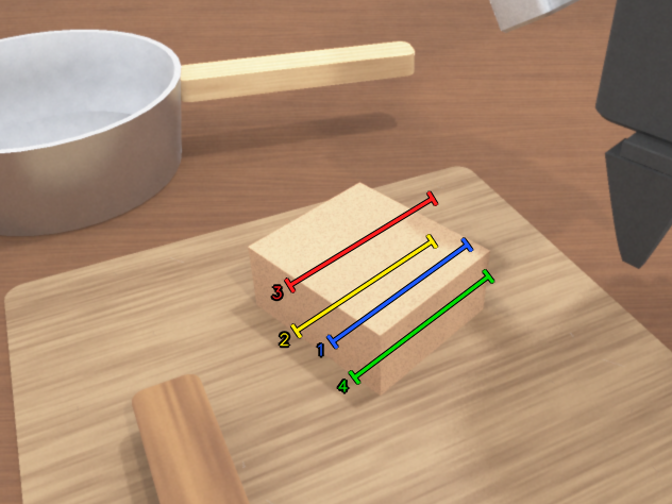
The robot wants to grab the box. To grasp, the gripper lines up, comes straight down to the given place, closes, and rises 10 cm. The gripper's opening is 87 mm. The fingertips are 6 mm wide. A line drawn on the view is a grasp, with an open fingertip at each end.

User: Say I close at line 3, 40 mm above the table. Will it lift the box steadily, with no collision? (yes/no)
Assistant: no
